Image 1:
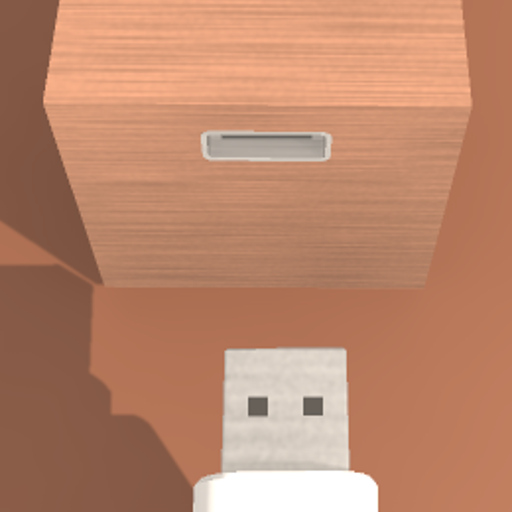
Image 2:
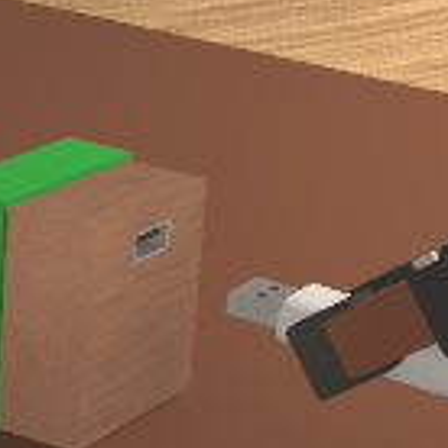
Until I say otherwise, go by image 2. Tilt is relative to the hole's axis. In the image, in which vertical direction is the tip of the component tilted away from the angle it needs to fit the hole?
Up
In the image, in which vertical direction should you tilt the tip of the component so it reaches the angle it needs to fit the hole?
Down
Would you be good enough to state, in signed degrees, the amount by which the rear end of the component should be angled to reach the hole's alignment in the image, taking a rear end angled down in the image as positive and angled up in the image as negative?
-3°
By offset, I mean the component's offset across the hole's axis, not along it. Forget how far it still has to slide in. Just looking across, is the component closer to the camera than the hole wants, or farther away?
farther away
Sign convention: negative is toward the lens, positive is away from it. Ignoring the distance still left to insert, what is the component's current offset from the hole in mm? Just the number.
4.7
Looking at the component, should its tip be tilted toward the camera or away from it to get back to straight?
away
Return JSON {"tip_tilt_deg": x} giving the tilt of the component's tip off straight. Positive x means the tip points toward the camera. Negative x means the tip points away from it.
{"tip_tilt_deg": 2}
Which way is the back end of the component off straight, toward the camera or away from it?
Away from the camera, by 2°.
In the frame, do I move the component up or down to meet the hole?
up
